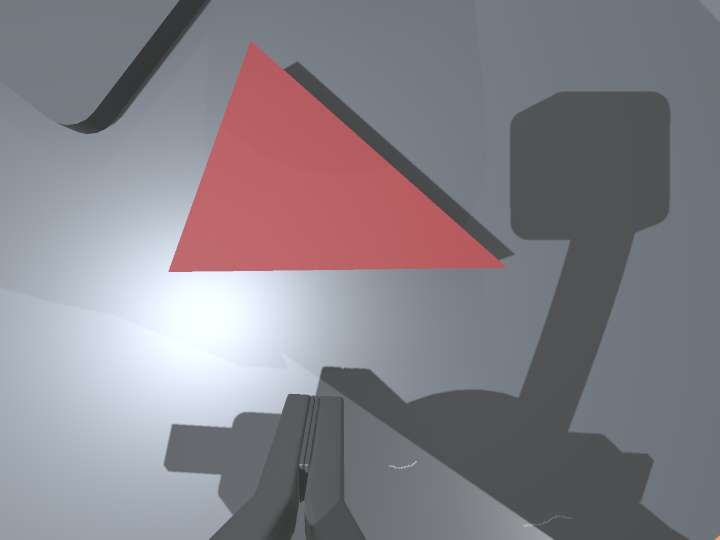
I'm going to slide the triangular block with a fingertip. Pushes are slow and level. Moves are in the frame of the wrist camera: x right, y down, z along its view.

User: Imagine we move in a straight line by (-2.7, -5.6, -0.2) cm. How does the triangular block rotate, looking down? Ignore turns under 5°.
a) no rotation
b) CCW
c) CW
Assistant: c
